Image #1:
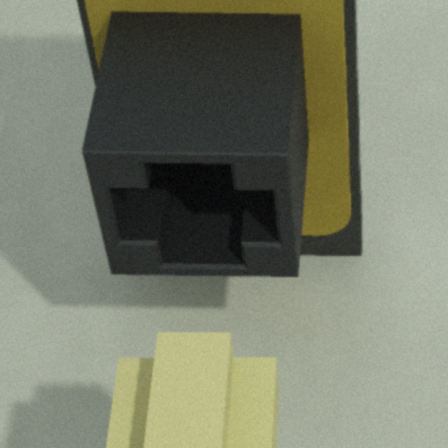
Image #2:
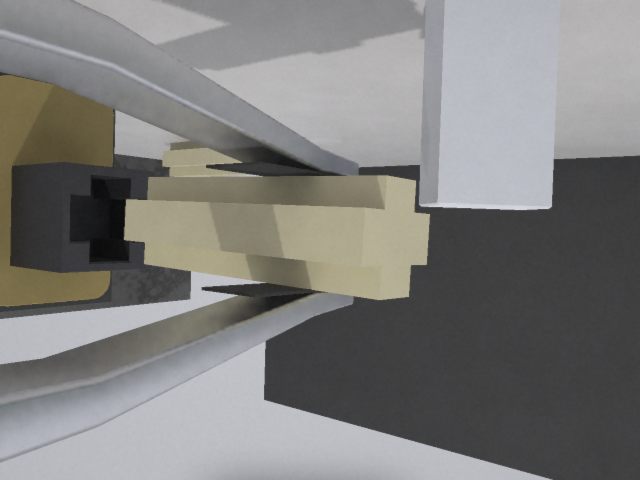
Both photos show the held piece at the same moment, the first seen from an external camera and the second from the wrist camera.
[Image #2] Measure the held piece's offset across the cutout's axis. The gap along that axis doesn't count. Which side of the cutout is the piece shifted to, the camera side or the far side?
The camera side, 5.5 mm.

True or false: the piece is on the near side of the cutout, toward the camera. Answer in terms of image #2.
True

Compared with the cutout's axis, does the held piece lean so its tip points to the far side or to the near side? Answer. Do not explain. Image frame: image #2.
Far side

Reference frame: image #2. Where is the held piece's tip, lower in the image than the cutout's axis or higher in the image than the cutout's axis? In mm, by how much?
0.3 mm lower

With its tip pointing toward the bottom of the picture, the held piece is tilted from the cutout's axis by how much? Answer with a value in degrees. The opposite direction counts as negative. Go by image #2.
-1

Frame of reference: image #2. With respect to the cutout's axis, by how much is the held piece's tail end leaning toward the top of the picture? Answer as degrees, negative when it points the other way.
-1
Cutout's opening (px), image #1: (195, 218)
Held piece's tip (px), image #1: (200, 377)
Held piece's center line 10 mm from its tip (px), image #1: (196, 420)
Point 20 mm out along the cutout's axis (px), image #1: (184, 293)
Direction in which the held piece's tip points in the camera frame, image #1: [-0.02, -0.73, 0.69]
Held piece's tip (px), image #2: (162, 221)
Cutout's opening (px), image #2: (112, 219)
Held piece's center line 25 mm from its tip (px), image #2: (207, 224)
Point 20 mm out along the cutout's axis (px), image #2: (141, 220)
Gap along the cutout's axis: 40.8 mm
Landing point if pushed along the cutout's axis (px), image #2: (99, 219)
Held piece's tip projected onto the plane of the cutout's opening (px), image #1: (220, 217)
